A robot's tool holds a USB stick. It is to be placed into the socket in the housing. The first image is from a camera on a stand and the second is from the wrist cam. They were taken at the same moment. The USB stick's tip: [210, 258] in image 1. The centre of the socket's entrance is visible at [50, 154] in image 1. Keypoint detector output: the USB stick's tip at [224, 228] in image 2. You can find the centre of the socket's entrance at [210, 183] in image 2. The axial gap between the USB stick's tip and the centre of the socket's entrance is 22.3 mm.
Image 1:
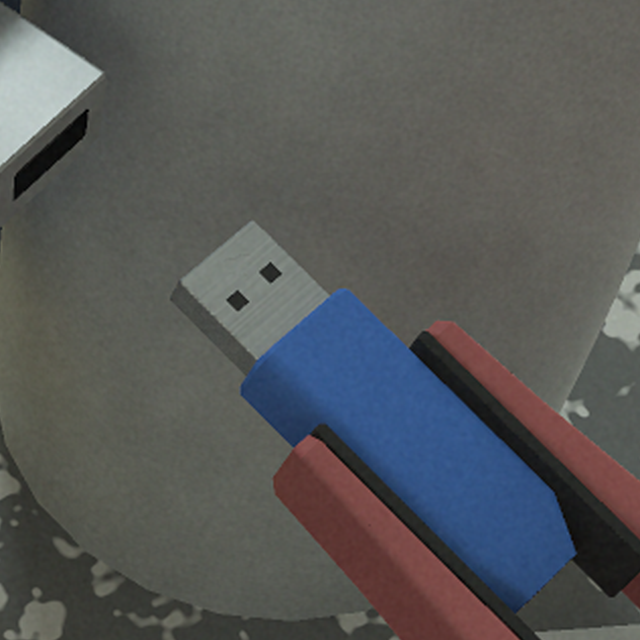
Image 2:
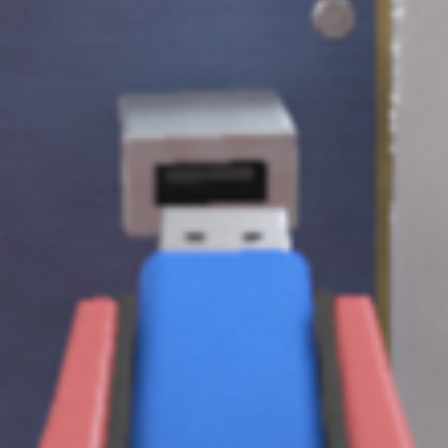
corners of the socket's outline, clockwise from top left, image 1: [14, 173], [89, 106], [85, 135], [12, 202]
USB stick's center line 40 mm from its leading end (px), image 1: [482, 529]
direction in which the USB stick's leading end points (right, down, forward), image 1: [-0.68, -0.69, 0.27]
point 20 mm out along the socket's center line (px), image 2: [223, 235]
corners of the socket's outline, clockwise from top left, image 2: [152, 162], [267, 158], [268, 204], [153, 208]
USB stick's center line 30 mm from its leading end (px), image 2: [226, 405]
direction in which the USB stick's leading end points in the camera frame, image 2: [-0.02, -0.41, 0.91]
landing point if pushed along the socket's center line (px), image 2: [210, 171]
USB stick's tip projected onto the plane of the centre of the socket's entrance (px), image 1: [51, 147]
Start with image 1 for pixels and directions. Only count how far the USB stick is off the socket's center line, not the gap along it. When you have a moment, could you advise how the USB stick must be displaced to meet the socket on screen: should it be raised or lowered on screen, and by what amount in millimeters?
Lowered, 1 mm
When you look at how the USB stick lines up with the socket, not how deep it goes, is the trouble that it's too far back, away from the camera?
No
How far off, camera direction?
1 mm too close to the camera.
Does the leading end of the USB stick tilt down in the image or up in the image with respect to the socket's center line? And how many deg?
up, 10°
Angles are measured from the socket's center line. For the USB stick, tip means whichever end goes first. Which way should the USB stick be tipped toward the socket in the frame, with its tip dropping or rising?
dropping
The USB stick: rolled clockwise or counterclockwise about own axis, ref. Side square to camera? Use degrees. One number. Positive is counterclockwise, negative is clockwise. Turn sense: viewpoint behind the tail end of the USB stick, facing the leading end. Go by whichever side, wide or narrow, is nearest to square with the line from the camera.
-30
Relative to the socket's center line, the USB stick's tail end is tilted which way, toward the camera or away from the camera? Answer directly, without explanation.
away
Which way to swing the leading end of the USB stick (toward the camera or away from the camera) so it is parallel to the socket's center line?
away
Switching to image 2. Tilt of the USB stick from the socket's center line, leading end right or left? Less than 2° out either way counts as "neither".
right
